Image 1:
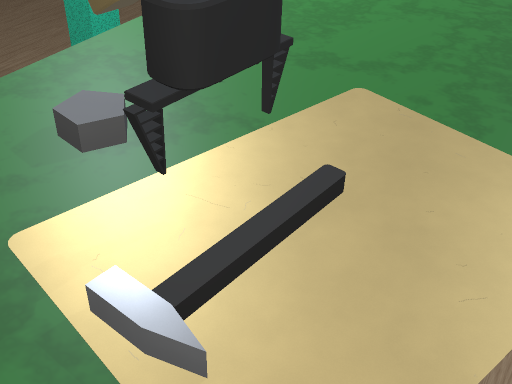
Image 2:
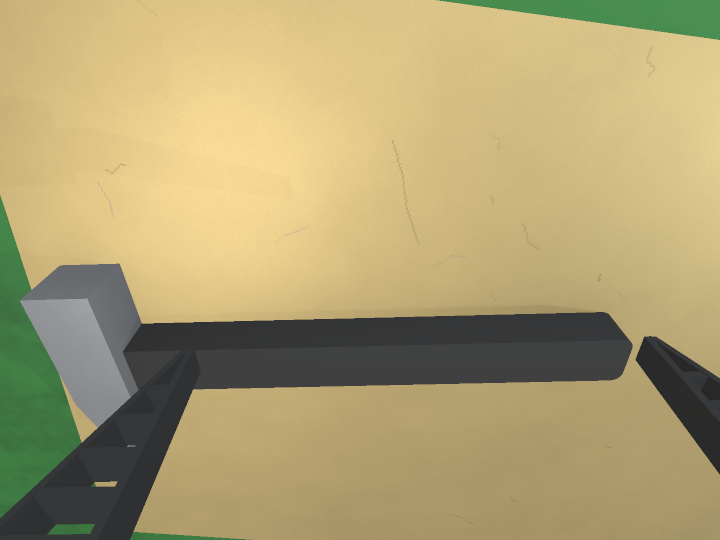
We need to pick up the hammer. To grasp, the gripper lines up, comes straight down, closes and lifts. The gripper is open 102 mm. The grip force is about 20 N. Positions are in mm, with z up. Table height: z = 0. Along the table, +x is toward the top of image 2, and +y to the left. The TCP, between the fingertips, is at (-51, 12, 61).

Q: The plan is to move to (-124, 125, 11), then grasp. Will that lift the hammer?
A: Yes.

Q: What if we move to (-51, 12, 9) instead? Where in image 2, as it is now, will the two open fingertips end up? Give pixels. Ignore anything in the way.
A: (247, 252) and (554, 242)

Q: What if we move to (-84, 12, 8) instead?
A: (259, 327) and (532, 319)
